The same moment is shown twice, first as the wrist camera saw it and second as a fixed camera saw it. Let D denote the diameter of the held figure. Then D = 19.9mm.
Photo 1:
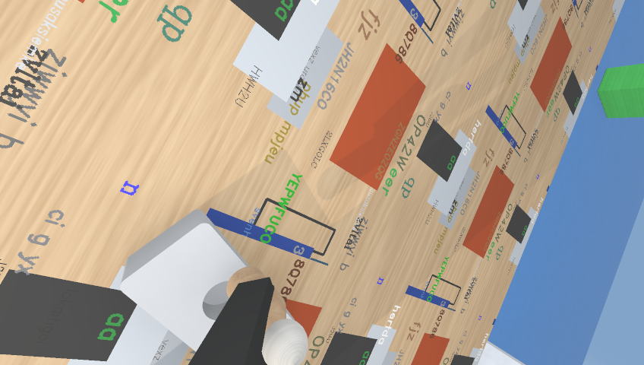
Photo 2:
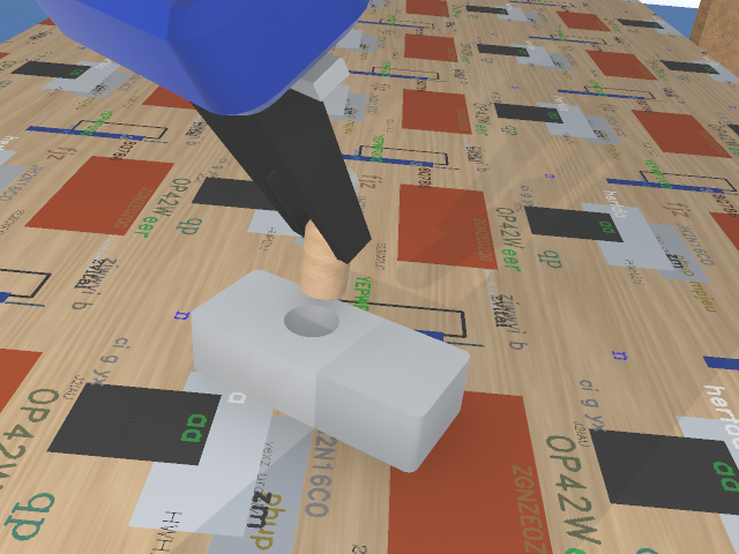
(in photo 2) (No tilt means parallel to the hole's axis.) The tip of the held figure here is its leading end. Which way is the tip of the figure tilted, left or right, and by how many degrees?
Left, 4 degrees
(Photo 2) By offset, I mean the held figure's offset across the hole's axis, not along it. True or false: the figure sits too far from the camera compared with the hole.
True
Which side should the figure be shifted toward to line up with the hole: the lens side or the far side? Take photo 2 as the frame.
the lens side
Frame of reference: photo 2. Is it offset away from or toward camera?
Away
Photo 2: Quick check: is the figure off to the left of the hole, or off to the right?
It's off to the right.
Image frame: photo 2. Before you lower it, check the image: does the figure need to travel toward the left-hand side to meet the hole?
Yes
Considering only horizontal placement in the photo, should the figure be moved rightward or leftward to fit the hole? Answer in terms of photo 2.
It should be moved leftward.
